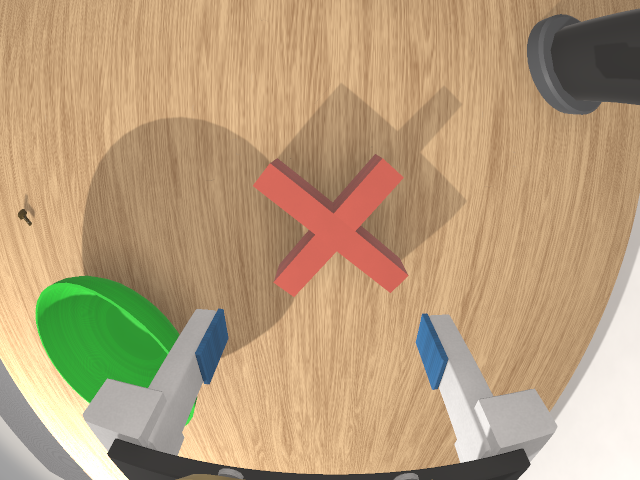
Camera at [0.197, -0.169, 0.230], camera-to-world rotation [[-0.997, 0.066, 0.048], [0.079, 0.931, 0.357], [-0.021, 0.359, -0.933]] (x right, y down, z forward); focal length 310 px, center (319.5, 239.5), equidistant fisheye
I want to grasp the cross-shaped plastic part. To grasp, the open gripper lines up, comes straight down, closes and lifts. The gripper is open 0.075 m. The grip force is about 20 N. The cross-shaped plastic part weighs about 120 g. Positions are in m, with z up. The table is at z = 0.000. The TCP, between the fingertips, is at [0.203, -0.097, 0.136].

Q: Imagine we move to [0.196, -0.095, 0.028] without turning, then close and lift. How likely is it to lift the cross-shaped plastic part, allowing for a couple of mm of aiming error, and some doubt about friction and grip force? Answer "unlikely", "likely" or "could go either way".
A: likely

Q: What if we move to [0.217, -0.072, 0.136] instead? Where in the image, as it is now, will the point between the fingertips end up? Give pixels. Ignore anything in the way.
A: [295, 375]

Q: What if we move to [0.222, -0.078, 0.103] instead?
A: [290, 320]

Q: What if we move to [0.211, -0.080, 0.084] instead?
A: [312, 295]

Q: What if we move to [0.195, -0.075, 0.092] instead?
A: [341, 311]
